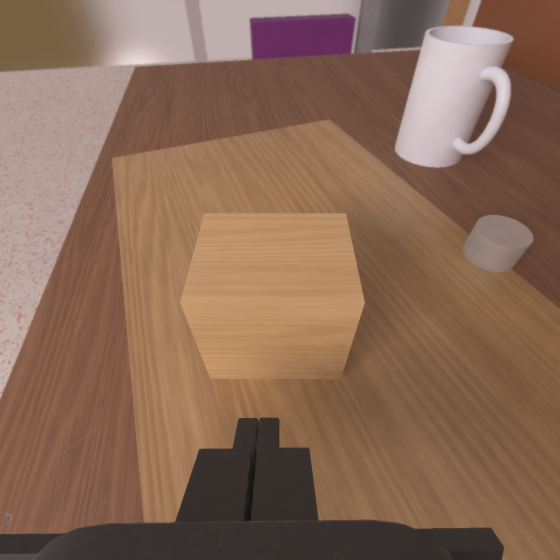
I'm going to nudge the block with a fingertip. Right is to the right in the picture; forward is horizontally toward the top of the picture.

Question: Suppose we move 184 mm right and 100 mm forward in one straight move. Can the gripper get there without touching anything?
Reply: Yes

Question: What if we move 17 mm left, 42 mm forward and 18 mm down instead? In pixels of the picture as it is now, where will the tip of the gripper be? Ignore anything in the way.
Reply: [234, 359]

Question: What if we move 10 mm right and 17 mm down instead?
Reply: [280, 438]

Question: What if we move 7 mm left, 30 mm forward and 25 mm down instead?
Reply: [251, 384]

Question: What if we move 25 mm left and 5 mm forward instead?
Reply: [206, 415]
